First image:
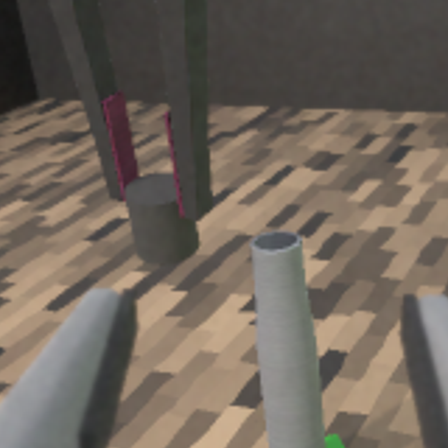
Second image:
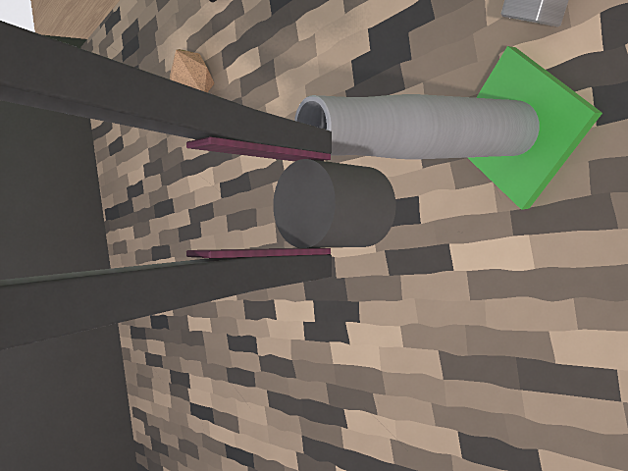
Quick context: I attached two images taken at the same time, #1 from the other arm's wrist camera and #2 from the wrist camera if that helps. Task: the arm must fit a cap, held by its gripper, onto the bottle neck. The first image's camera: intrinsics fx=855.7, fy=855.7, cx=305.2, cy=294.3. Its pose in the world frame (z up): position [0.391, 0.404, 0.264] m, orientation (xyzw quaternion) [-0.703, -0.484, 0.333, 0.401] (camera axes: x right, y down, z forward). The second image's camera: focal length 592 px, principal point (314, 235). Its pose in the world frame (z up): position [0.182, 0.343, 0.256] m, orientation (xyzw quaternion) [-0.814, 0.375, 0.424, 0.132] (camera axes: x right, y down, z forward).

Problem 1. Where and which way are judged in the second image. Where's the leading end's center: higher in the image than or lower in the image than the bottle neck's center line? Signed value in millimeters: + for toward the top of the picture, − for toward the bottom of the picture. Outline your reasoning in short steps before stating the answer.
Leading end at (364, 207), bottle neck at (311, 125)
Gap along the axis ≈ 6.5 mm
Pushed straight on, it lands at (379, 205)
Its miss has a component of 81.8 px toward the bottom of the picture
Scale that way ≈ 3.06 px/mm
Offset = 81.8 / 3.06 = 26.7 mm
Final answer: -26.7
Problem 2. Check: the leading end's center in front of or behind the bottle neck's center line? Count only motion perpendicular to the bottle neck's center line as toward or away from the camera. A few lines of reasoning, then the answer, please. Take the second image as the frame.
The second image: leading end at (364, 207), bottle neck at (311, 125)
The first image: leading end at (168, 247), bottle neck at (275, 241)
Let g be the gap along the axis, d the offset away from the second image's camera, and s the offset downward in the second image
s ≈ 26.7 mm
In the second image it looks -16.4 mm out along the axis: 0.79 g + 0.61 d - 0.05 s = -16.4
In the first image it looks -41.2 mm across the axis (right is positive): 0.6 d - 0.8 s = -41.2
Solving: g = 6.5 mm, d = -33.1 mm
Final answer: in front
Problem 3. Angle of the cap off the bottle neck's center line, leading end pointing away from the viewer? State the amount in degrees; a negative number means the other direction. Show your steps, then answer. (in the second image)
If it were straight, the cap would be seen about 48° from end-on
It's seen about 40° from end-on
Its back end leans 48 - 40 = 8° toward the viewer, so its leading end points away from the viewer
Final answer: 8
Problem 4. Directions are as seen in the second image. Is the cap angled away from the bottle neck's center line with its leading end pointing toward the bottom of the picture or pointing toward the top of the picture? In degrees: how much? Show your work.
Leading end at (364, 207)
20 mm back along its center line: (318, 204)
If it were straight, that would be at (312, 212)
The difference has a component of 7.9 px toward the top of the picture
At about 3.55 px/mm, that's 7.9 / 3.55 = 2.2 mm
Its back end leans asin(2.2 / 20) = 6° that way, so its leading end points toward the bottom of the picture
Final answer: down, 6°
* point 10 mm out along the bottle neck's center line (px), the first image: (273, 217)
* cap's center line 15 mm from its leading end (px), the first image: (162, 214)
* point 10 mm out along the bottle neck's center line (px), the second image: (287, 125)
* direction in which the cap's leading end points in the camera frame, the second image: [0.71, 0.00, 0.71]
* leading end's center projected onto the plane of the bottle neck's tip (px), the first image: (170, 262)
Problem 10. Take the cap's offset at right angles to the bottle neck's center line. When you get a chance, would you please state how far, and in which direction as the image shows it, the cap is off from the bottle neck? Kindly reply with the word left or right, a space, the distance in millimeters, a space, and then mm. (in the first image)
left 41.8 mm
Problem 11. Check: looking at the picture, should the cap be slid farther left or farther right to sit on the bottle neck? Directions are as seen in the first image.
Farther right
